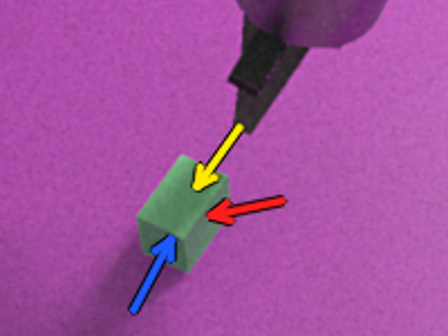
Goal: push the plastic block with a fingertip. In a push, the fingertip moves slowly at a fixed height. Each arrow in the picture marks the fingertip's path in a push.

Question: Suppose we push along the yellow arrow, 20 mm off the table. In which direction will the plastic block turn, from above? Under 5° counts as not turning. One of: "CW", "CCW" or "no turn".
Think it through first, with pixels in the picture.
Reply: The push goes from (239, 127) to (197, 186).
In the picture, it goes mostly down.
The center of mass is at (184, 214). Projected to the push's height, it's at (183, 205).
The push's line passes through the center of mass.
Pushing down, through the center of mass, slides it with almost no turn.
Answer: no turn
